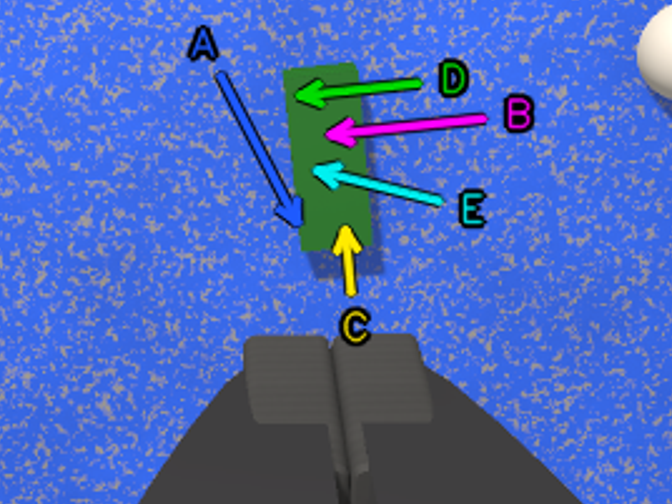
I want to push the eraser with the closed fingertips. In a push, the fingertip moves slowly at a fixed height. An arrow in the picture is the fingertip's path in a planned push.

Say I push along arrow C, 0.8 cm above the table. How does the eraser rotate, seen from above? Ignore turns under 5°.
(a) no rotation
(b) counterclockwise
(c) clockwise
a
